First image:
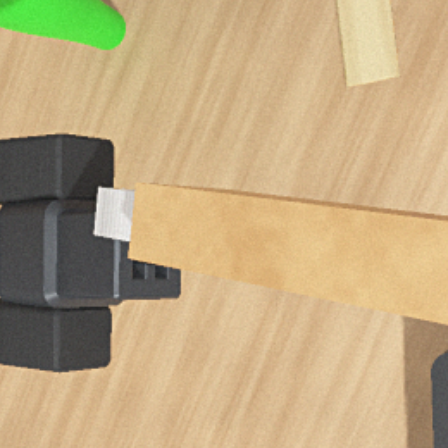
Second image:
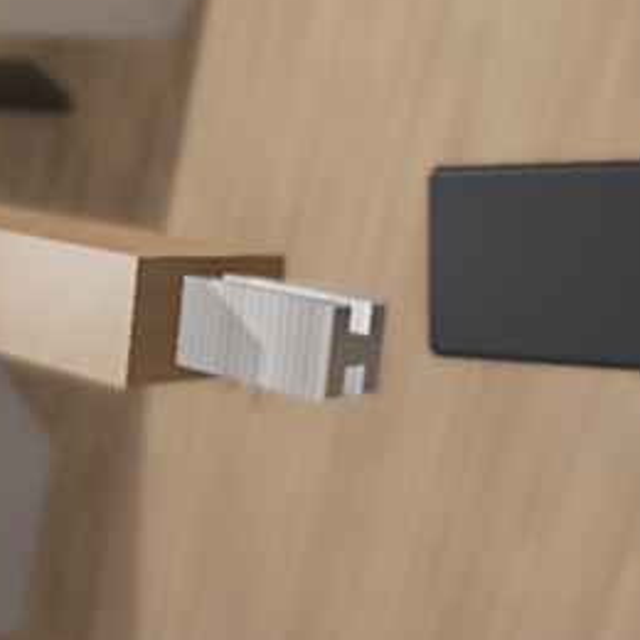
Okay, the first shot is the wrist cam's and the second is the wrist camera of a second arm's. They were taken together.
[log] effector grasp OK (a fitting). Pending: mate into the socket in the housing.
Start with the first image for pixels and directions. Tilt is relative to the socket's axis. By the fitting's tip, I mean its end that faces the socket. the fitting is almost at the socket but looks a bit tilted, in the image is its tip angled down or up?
its tip is angled up.

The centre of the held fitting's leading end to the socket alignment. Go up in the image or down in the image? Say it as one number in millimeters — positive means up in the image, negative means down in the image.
-4.9

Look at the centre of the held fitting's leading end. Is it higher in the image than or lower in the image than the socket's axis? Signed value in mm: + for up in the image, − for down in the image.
+4.9

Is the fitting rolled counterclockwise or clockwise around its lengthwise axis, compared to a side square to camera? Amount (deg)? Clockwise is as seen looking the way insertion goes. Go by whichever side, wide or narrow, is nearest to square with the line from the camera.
Counterclockwise, 5°

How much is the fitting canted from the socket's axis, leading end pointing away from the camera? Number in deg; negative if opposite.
-4

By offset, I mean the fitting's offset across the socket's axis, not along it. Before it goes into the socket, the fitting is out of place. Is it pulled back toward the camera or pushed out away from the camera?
Pulled back

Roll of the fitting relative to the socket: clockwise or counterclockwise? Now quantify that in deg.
0°
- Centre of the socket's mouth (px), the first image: (151, 255)
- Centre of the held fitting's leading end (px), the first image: (112, 211)
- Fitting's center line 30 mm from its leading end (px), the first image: (347, 249)
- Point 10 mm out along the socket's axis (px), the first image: (212, 256)
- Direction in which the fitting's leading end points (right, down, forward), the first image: [-0.66, -0.17, 0.73]
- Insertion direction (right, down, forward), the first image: [-0.62, -0.05, 0.79]
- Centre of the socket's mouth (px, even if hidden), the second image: (468, 260)
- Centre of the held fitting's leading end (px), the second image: (356, 351)
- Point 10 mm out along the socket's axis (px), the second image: (310, 257)
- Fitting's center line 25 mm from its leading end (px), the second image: (34, 279)
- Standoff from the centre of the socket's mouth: 2.4 mm
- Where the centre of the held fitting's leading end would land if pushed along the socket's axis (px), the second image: (399, 354)
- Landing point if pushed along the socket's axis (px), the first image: (98, 212)
